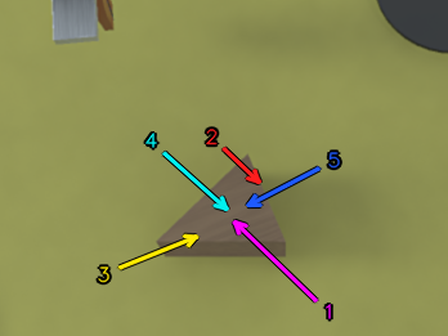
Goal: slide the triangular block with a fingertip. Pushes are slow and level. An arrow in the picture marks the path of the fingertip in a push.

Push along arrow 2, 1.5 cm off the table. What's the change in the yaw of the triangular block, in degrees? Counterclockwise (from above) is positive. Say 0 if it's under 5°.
-29
